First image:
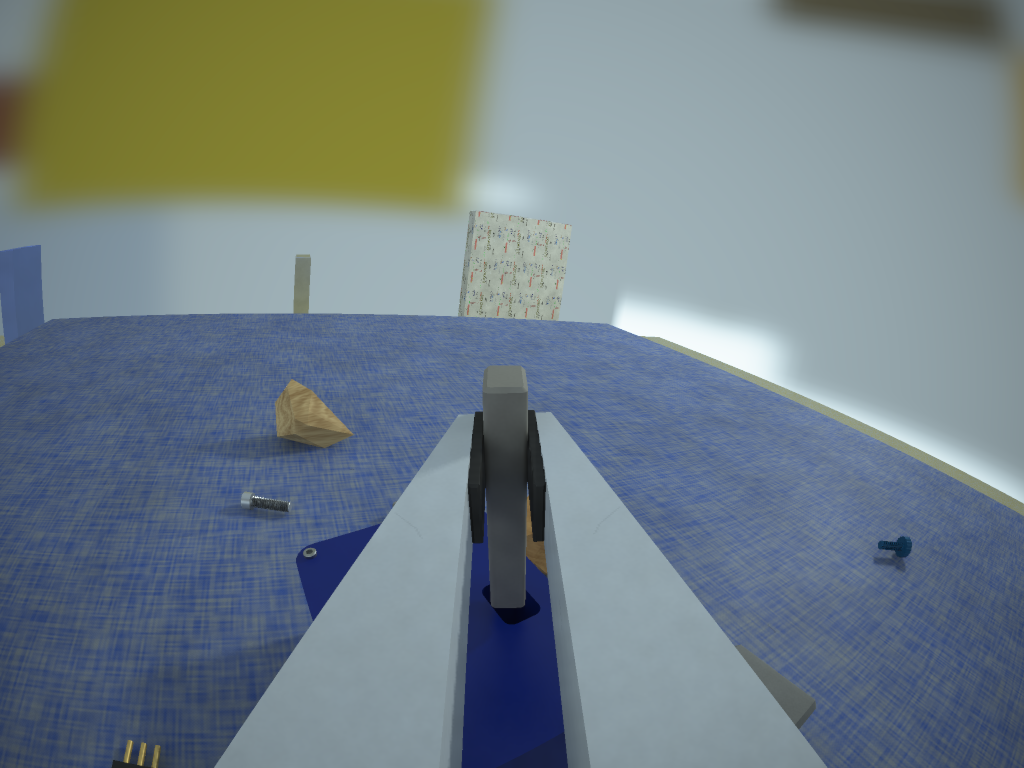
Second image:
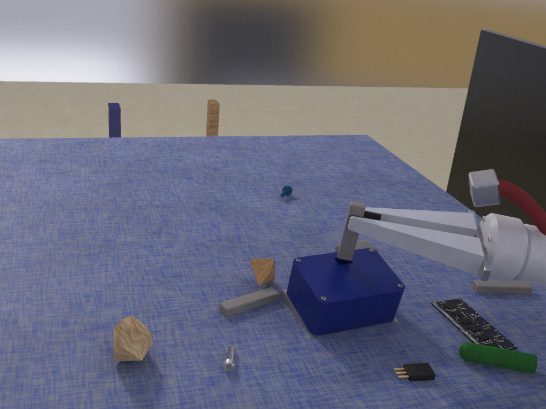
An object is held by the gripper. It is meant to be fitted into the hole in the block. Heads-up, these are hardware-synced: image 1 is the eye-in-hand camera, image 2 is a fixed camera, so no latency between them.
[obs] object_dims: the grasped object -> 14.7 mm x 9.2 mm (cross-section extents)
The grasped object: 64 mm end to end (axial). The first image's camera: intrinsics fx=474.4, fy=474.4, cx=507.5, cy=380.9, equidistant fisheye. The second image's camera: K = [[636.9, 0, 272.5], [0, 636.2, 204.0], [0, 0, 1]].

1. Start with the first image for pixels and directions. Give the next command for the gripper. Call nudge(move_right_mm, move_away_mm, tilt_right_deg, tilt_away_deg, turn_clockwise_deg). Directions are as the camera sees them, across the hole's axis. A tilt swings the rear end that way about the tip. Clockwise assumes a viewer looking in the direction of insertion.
nudge(0.8, 0.1, -1, -1, -30)
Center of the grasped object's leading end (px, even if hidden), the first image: [507, 590]
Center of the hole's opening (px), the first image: [510, 599]
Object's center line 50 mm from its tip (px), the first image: [505, 434]
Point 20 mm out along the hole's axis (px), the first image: [509, 550]
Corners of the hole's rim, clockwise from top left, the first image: [478, 589], [512, 574], [544, 610], [508, 627]
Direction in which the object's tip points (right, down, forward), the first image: [0.01, 0.93, 0.37]
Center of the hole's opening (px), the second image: [343, 260]
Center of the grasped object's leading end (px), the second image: [344, 257]
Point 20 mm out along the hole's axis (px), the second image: [348, 244]
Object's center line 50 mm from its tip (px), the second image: [355, 216]
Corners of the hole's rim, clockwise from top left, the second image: [333, 257], [348, 255], [353, 262], [339, 265]
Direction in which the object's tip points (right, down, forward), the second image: [-0.14, 0.84, 0.52]
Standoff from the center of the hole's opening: 4 mm
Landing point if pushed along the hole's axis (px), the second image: [343, 260]
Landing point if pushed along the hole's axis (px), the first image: [507, 600]
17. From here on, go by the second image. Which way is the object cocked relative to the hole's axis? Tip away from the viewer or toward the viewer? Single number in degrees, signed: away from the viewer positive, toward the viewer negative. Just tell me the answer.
-1
